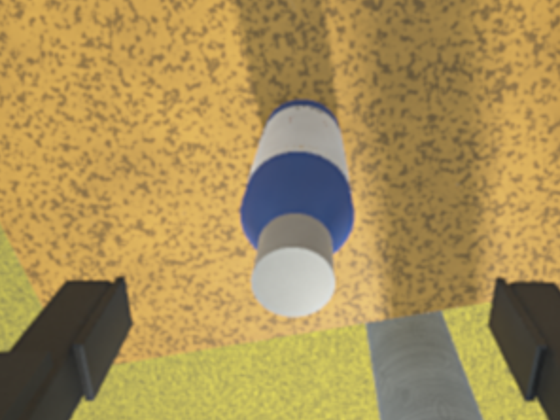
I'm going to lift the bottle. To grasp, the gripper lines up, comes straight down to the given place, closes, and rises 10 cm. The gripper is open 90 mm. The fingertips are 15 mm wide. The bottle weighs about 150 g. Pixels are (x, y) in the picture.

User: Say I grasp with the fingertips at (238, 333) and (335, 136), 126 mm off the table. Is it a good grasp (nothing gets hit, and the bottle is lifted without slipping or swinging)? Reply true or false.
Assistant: true
